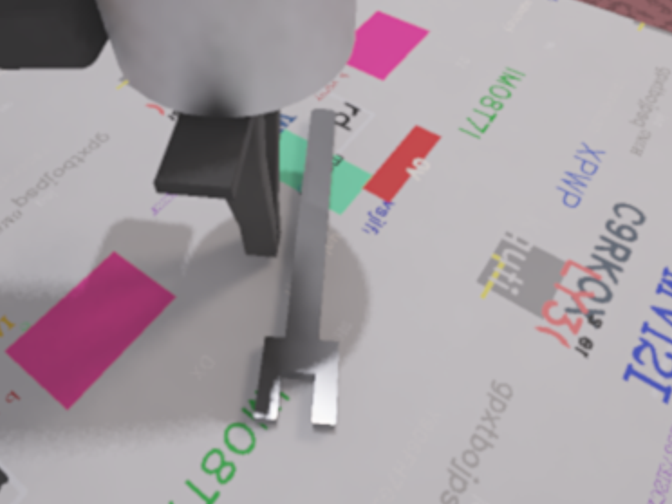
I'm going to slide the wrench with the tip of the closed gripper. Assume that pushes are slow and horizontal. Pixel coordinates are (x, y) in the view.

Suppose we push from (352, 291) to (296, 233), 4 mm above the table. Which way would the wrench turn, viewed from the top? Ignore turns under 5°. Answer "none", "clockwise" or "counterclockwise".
none
